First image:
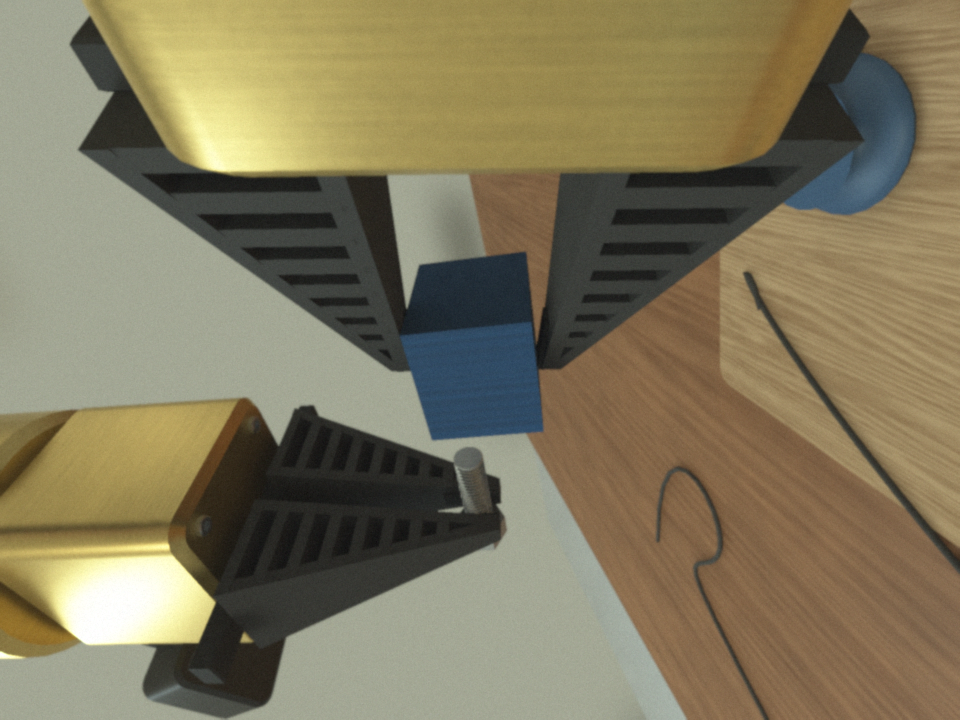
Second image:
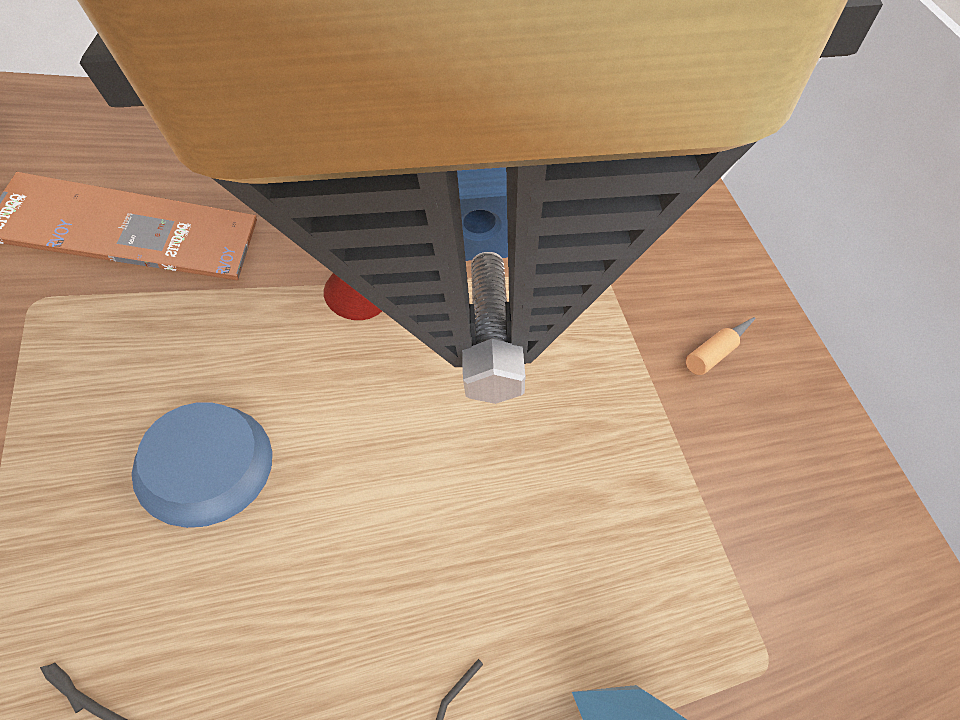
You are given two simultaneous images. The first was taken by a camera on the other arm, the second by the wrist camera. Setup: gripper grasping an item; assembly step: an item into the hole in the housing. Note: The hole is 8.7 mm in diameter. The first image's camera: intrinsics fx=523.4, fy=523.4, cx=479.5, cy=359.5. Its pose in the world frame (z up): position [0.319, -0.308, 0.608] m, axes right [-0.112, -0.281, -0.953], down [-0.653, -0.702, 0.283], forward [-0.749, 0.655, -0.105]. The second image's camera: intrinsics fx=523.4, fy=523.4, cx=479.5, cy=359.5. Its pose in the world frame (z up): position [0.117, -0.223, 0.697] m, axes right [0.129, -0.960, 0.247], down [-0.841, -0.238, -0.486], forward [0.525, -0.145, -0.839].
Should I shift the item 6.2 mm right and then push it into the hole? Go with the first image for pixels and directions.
Yes. It's already straight, so go ahead.
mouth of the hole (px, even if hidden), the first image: (480,402)
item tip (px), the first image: (467,457)
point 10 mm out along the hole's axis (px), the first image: (486,431)
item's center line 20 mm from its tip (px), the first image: (477,503)
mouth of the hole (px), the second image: (479,225)
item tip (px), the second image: (487,262)
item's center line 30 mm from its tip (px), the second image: (493,370)
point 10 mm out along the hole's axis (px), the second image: (482,254)
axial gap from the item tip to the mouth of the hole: 17.8 mm
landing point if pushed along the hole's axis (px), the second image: (482,208)
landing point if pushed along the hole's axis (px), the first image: (455,407)
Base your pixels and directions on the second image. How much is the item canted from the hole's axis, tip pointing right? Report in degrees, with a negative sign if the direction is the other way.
1
